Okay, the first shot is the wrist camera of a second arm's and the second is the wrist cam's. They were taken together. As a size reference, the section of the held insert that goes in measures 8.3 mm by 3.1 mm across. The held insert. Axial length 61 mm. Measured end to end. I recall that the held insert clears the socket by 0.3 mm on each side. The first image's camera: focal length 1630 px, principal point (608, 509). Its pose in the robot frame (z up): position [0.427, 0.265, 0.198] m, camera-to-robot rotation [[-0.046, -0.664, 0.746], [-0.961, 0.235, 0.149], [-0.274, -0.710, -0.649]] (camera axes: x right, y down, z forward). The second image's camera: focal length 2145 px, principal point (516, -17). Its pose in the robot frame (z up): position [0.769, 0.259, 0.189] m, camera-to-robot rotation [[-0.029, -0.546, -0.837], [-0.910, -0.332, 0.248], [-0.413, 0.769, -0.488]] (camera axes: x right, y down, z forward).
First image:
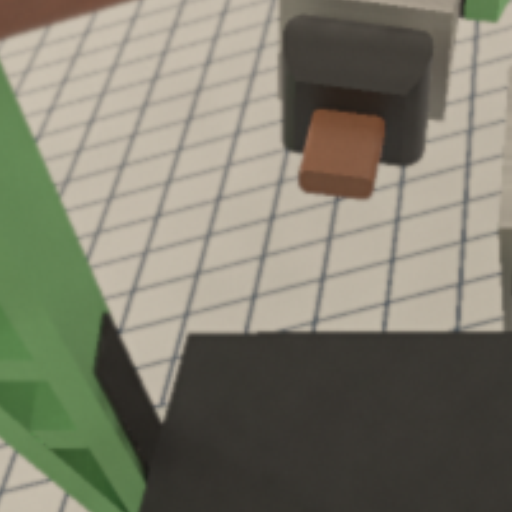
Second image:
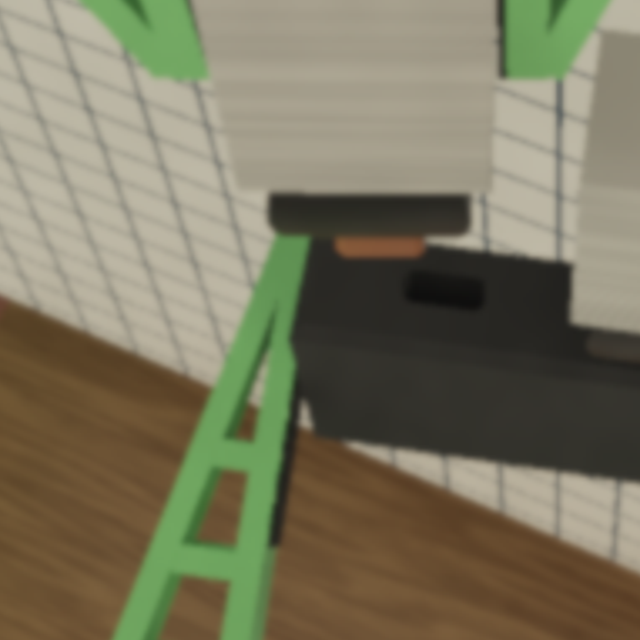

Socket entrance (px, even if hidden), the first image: (356, 378)
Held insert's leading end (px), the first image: (335, 185)
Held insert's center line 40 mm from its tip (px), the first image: (374, 10)
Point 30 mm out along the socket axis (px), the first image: (382, 208)
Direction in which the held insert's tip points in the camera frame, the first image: [0.00, 0.70, -0.71]
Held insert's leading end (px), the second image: (381, 242)
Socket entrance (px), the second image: (444, 290)
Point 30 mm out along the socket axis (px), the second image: (434, 173)
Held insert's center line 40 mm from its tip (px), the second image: (361, 42)
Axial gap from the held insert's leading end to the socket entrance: 25.8 mm
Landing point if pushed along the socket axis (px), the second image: (395, 336)
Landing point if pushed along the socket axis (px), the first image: (306, 333)
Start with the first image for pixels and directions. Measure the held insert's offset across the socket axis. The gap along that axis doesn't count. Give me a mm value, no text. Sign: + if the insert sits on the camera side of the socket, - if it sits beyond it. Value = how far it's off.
4.7
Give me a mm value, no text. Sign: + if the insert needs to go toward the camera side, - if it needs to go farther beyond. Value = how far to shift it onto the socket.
-4.7
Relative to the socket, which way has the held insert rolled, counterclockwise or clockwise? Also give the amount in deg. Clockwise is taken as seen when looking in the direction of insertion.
Counterclockwise, 8°
